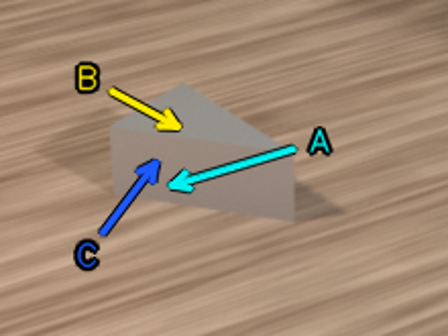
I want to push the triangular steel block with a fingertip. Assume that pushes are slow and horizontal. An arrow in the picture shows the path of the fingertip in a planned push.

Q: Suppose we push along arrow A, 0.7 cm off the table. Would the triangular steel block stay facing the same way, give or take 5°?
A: No
